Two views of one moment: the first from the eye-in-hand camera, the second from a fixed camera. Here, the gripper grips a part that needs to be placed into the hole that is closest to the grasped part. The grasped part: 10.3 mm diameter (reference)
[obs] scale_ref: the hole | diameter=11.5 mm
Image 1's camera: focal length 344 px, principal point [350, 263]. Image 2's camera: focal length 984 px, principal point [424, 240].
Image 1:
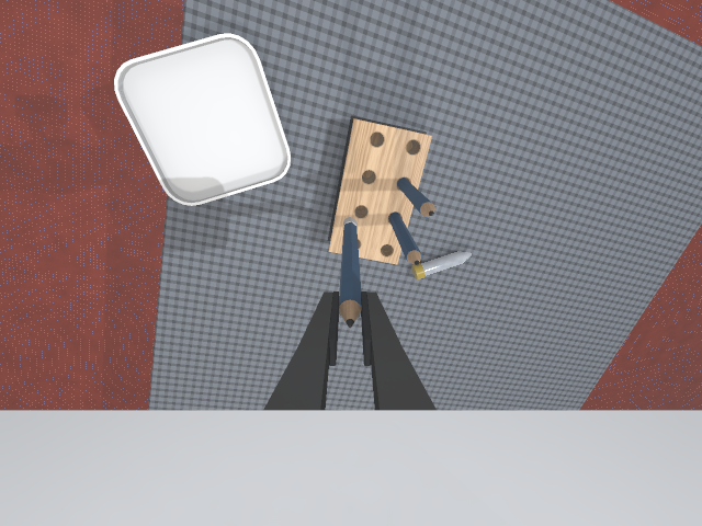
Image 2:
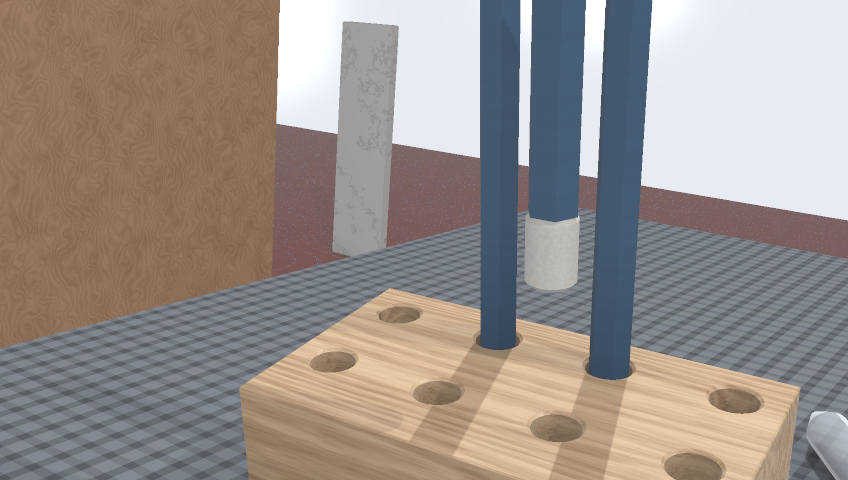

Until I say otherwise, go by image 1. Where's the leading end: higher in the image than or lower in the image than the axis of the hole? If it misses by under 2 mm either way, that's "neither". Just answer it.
neither
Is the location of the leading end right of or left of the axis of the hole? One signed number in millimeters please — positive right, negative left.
-10
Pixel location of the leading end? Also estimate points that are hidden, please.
[350, 223]
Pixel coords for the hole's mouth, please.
[361, 212]
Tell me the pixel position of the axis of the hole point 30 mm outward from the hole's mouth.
[362, 220]
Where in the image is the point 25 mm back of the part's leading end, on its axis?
[350, 232]
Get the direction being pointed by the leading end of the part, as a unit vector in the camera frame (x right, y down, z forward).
[0.00, -0.37, 0.93]
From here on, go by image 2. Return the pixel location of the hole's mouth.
[556, 425]
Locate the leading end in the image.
[550, 283]
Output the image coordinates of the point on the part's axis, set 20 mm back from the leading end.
[553, 186]
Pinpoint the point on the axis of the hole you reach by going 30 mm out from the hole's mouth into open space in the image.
[560, 301]
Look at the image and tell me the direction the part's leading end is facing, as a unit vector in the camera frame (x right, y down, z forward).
[0.02, 0.93, 0.37]
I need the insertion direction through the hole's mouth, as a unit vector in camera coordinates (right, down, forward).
[0.02, 0.93, 0.37]
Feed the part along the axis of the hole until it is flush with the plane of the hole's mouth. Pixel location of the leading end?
[545, 449]
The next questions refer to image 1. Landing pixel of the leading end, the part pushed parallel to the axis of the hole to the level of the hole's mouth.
[350, 212]
